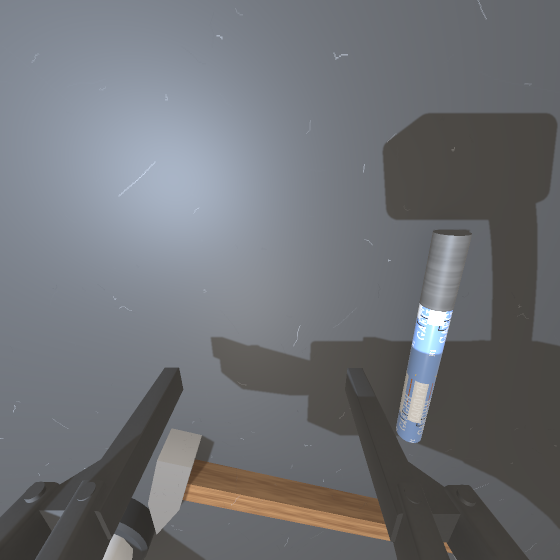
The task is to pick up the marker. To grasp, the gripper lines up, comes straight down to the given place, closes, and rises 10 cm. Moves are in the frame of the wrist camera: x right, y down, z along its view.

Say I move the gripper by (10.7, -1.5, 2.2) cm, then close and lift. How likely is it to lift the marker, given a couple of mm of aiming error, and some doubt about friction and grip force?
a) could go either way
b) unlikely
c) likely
c

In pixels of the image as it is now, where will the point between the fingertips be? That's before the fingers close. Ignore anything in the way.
(447, 339)

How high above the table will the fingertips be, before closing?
0.7 cm

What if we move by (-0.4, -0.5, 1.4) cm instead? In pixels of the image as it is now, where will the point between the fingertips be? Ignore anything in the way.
(257, 360)
